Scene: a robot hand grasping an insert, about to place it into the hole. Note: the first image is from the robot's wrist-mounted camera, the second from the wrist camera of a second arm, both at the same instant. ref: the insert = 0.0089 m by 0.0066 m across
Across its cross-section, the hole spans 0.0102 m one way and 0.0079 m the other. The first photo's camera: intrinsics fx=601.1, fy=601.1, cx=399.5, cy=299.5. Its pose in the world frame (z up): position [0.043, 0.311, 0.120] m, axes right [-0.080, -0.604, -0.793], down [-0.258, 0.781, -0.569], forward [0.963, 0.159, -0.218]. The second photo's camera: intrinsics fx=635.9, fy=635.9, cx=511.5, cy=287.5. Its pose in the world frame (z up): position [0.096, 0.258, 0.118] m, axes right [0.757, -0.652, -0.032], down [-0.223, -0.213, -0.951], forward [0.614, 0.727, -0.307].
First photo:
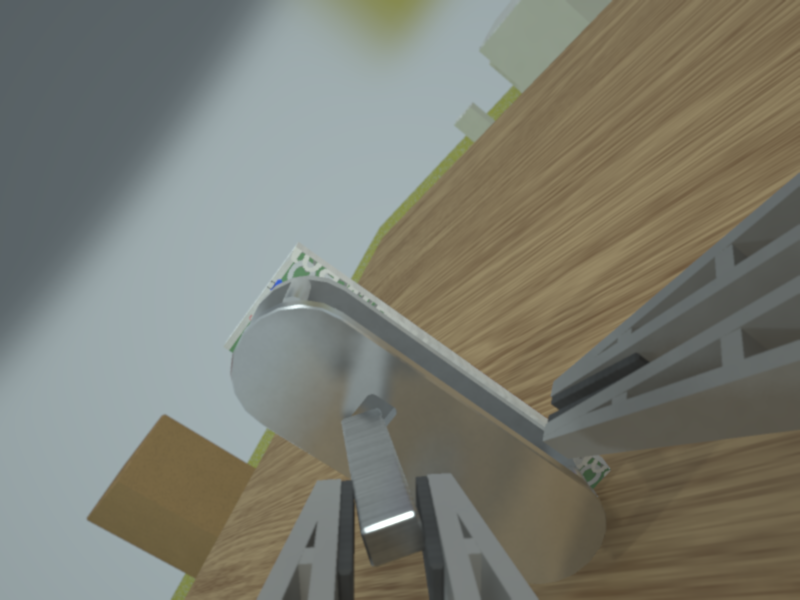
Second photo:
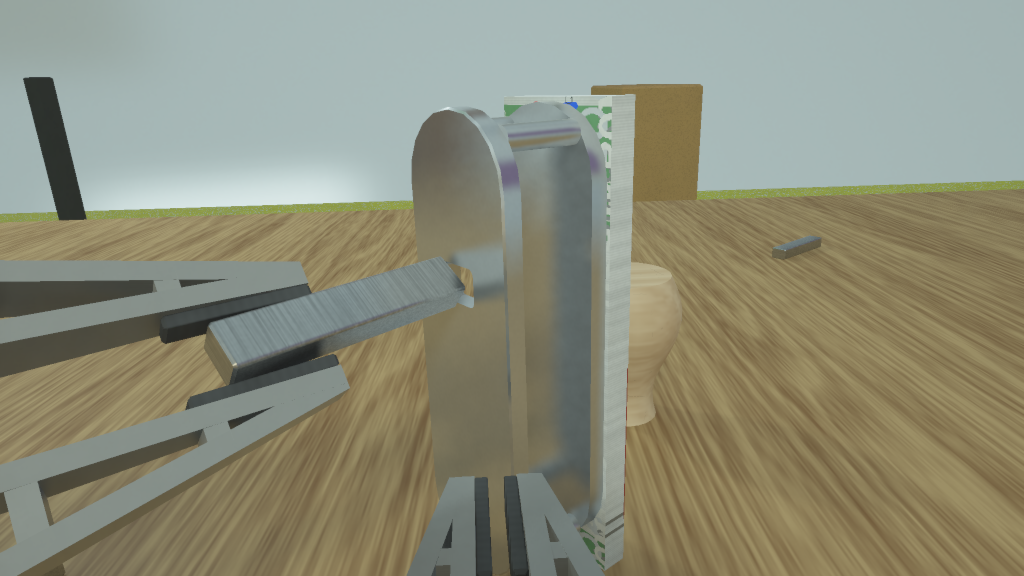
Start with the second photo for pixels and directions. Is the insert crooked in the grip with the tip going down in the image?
no
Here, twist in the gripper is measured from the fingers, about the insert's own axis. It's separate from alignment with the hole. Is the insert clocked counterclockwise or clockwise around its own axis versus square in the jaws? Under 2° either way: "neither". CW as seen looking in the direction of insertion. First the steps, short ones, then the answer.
Across its tip, its midline runs from (436, 266) to (460, 296)
Square in the fingers, that would run from (438, 264) to (457, 298)
So it's rolled about 15° counterclockwise
Answer: counterclockwise
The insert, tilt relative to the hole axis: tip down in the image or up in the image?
up
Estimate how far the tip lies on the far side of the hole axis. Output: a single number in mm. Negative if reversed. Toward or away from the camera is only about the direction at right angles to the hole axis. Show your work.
The second photo: tip at (448, 281), hole at (458, 284)
The first photo: tip at (364, 426), hole at (371, 418)
Let g be the gap along the axis, d the offset away from the second photo's camera, and s the offset downward in the second photo
s ≈ -1.1 mm
In the second photo it looks 1.8 mm out along the axis: 0.85 g + 0.53 d = 1.8
In the first photo it looks 1.7 mm out along the axis: 0.46 g + 0.84 d + 0.28 s = 1.7
Solving: g = 1.0 mm, d = 1.9 mm
Answer: 1.9
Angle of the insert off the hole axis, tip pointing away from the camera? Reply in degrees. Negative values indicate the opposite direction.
8
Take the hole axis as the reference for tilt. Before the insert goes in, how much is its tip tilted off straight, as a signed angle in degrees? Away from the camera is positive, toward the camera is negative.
+8°
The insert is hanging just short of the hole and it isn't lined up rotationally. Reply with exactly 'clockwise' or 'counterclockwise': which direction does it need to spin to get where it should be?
counterclockwise
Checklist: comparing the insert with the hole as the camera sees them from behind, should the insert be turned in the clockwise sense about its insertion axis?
No
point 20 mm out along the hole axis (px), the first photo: (372, 467)
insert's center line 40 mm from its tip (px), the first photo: (389, 519)
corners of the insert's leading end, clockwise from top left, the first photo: (342, 420), (377, 408), (385, 432), (350, 444)
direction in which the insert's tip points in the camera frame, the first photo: [-0.16, -0.16, 0.97]
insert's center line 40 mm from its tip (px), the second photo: (256, 344)
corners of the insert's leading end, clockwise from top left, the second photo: (441, 257), (465, 286), (454, 305), (431, 276)
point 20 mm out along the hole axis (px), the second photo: (365, 308)
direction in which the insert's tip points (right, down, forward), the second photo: [0.67, -0.25, 0.70]
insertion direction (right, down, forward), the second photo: [0.78, -0.22, 0.59]
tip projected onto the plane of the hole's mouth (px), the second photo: (452, 280)
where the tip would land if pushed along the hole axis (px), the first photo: (364, 424)
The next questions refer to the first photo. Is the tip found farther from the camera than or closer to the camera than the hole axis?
farther
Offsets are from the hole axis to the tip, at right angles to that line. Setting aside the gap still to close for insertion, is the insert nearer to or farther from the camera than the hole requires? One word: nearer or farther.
farther
